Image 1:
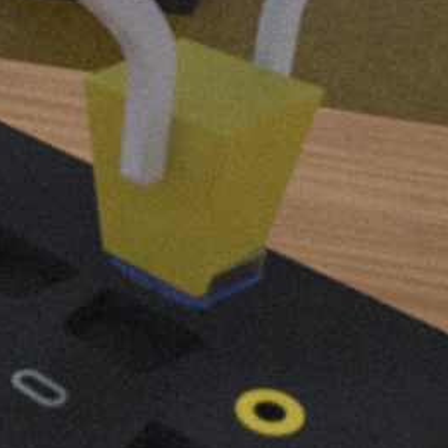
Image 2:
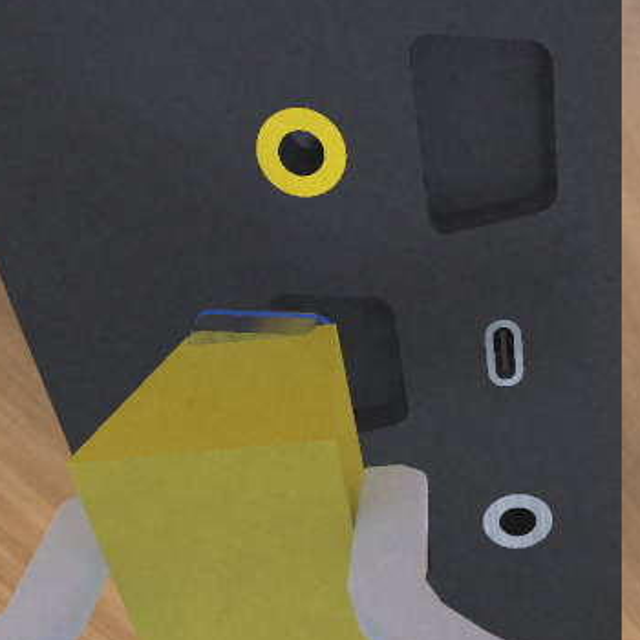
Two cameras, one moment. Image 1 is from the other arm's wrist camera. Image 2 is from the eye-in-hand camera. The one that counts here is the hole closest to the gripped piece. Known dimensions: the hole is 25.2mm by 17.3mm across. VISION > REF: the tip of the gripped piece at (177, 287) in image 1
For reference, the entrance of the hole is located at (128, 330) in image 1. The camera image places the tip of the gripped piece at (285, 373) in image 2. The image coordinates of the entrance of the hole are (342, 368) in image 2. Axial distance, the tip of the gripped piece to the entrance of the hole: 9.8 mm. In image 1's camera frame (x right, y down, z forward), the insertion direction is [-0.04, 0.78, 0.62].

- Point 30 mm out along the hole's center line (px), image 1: (142, 187)
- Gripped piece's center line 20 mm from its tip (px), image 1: (190, 188)
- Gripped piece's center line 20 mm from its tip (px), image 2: (263, 459)
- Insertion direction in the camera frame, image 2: [-0.03, -0.58, 0.82]
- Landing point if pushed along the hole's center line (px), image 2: (295, 338)
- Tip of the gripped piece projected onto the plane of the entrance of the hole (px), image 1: (171, 330)
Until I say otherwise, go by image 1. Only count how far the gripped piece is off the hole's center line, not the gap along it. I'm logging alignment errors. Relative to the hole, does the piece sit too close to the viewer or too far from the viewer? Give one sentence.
It sits too far from the viewer.
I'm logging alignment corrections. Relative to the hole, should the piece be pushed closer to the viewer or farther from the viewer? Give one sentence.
It should be pushed closer to the viewer.
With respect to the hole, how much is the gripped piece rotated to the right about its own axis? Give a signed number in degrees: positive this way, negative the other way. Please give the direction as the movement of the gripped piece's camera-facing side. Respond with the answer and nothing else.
0
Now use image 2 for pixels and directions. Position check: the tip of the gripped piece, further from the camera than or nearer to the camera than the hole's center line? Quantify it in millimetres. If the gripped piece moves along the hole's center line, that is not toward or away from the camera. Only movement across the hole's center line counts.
3.0 mm nearer
